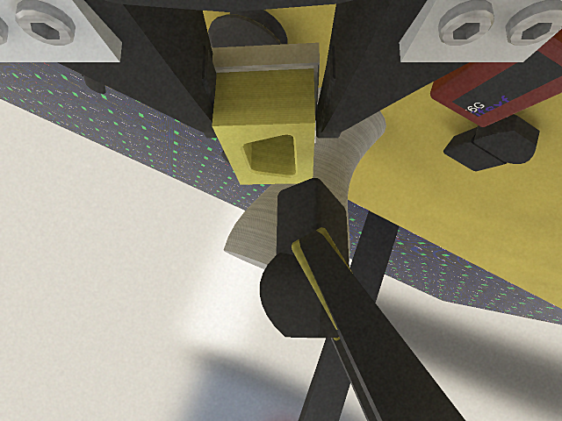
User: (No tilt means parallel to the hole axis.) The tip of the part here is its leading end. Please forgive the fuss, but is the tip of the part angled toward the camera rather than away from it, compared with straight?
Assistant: No
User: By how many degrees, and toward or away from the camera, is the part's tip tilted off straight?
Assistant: 2 degrees, away from the camera.
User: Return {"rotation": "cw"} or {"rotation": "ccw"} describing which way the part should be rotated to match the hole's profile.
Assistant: {"rotation": "cw"}
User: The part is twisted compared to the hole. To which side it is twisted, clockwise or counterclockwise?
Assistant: Counterclockwise
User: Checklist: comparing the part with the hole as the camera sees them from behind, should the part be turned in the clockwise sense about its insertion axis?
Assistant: Yes
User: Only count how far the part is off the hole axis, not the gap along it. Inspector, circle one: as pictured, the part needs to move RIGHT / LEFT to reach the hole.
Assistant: Left
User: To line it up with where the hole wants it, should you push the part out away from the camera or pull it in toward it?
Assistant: Push out
